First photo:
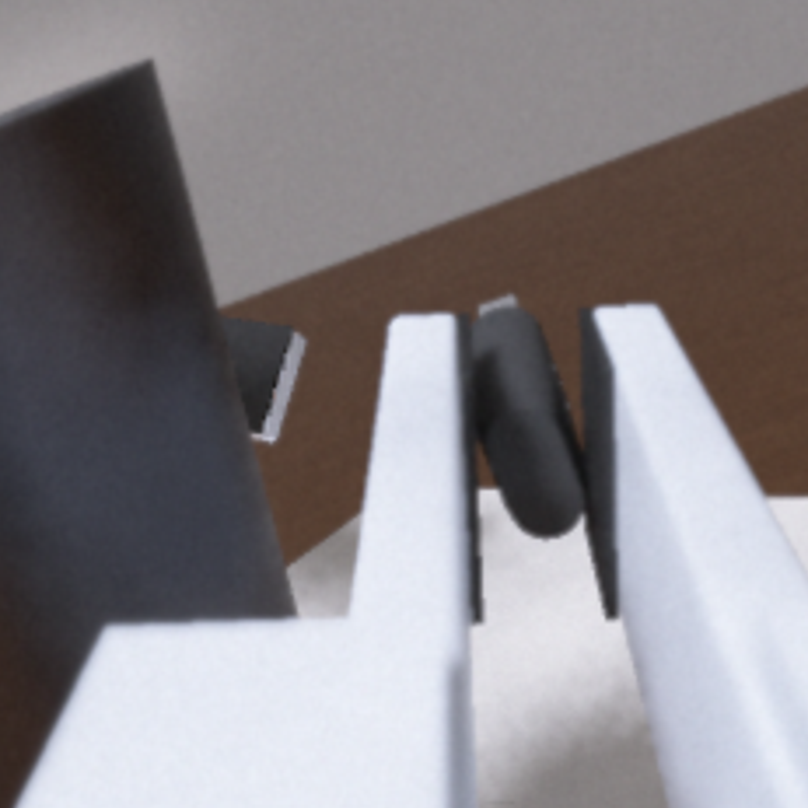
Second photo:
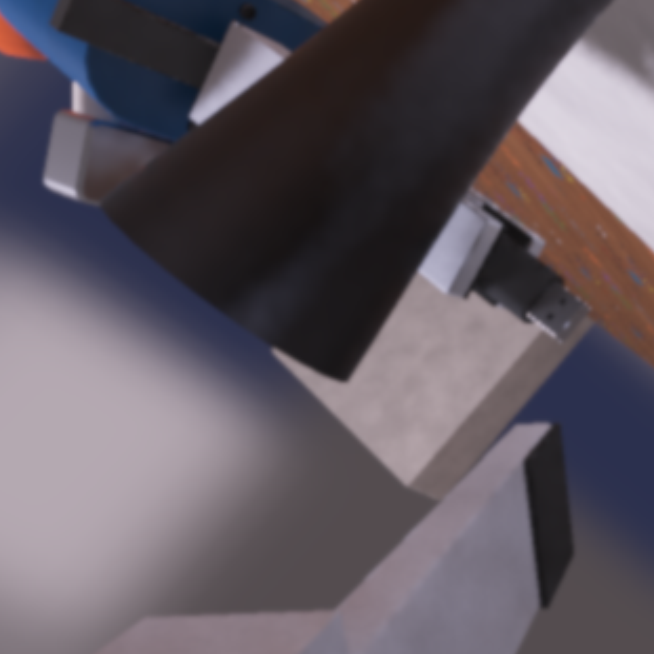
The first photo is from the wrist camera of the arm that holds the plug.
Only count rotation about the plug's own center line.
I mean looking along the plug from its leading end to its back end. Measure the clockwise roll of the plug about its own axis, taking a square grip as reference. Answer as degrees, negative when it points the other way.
18
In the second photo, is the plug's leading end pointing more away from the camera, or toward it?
Toward
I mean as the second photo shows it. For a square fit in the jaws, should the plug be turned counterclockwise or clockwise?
Counterclockwise
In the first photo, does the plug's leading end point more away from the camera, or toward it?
Away
